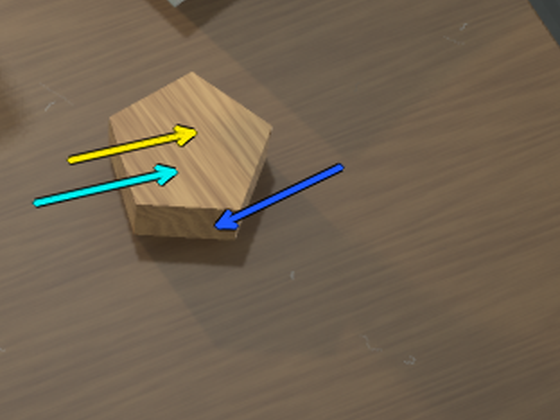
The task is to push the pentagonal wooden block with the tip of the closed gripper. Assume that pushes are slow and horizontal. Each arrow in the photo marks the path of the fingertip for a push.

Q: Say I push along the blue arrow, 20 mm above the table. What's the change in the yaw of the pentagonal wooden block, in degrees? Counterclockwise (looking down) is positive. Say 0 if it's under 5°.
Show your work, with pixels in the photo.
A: The push goes from (340, 167) to (218, 225).
In the photo, it goes mostly left.
The center of mass is at (188, 160). Projected to the push's height, it's at (188, 152).
The push's line passes below the center of mass.
Pushing left, below the center of mass, turns it clockwise.
Answer: -32
